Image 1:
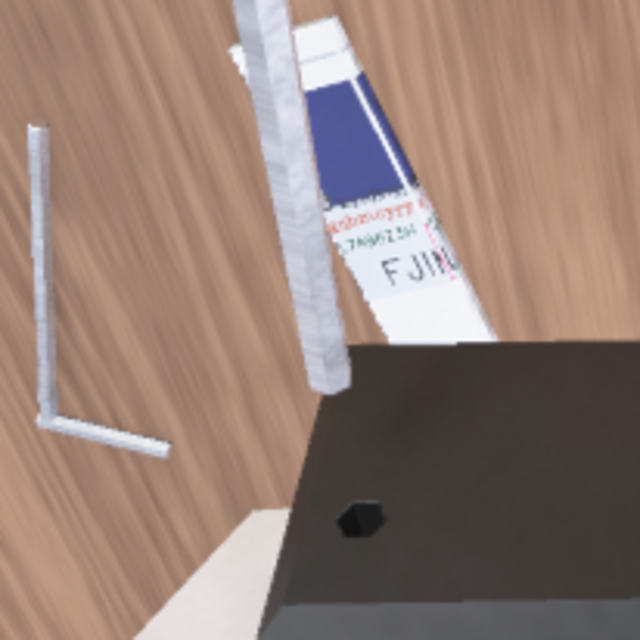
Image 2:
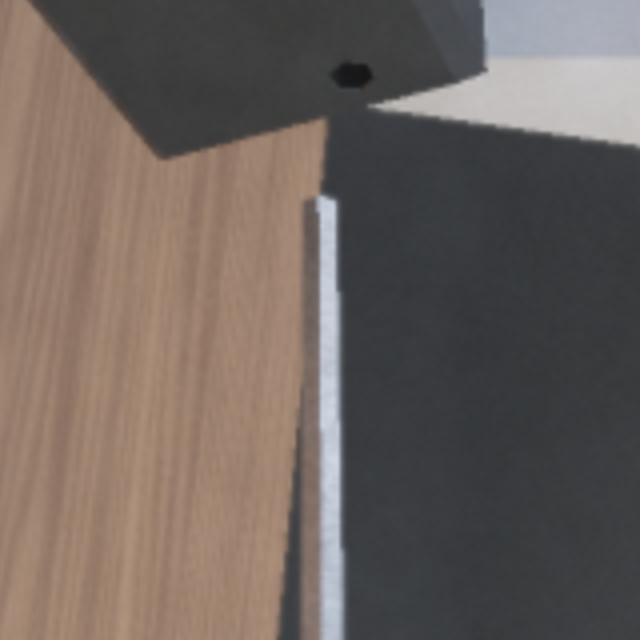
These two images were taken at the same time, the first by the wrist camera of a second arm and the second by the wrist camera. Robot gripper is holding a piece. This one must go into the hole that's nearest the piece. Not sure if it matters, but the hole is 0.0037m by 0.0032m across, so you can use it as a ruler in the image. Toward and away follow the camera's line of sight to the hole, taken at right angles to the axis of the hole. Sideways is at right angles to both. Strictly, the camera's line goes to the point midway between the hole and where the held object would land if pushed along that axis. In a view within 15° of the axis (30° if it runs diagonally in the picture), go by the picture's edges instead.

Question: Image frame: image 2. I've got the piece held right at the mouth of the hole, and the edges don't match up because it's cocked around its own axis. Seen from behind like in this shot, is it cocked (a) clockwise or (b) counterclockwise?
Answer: a
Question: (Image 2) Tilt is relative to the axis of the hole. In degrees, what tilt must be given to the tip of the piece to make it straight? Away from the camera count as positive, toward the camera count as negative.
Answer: -5°
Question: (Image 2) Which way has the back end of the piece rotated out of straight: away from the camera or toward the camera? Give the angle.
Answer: Toward the camera, 5°
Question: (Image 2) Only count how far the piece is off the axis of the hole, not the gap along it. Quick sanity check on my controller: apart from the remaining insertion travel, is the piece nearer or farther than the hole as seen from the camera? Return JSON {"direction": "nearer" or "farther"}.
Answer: {"direction": "farther"}
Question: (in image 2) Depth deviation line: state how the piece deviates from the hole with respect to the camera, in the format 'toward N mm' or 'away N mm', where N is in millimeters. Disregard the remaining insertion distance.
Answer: away 2 mm
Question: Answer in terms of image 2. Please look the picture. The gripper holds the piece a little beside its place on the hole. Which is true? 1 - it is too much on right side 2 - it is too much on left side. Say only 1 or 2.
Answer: 2
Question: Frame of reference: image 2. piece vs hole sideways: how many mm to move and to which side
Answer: 3 mm, right
